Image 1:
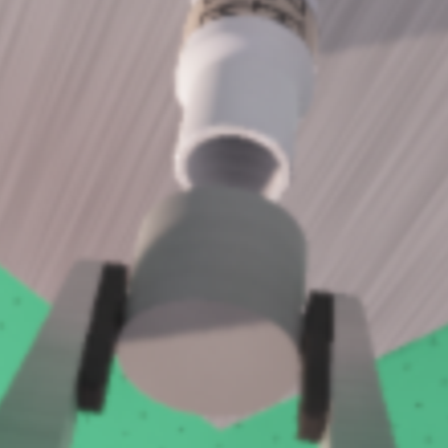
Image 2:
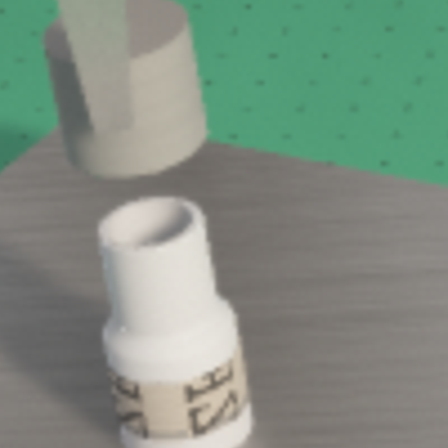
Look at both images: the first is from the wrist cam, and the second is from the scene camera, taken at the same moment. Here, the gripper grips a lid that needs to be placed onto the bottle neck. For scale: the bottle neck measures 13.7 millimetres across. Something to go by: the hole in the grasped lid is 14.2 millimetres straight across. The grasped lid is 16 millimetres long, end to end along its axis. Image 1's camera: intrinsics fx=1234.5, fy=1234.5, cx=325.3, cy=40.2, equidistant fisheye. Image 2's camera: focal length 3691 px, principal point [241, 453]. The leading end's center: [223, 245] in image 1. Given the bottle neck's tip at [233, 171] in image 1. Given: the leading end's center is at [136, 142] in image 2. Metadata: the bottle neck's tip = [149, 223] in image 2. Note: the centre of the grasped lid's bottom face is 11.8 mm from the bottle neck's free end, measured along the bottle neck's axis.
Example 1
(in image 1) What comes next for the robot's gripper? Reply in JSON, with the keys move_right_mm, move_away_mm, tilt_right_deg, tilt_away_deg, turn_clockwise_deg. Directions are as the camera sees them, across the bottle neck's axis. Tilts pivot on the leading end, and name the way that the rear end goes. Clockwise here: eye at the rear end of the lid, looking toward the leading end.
{"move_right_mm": 0.0, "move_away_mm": -0.2, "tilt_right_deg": 0, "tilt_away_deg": 0, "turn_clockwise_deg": 0}
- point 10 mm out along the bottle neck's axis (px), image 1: [225, 232]
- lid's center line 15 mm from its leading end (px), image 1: [209, 352]
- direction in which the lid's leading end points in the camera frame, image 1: [0.04, -0.58, 0.81]
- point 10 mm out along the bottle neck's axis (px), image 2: [137, 155]
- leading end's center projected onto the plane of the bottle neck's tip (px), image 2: [151, 222]
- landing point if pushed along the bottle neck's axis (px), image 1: [233, 172]
